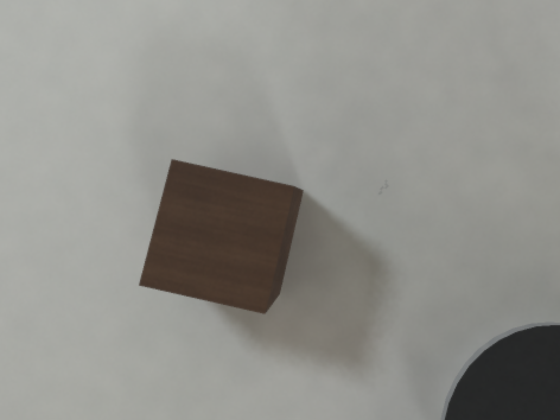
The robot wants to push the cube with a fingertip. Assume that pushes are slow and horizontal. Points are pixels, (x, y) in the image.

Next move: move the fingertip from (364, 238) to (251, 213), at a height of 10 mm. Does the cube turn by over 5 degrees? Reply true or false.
true
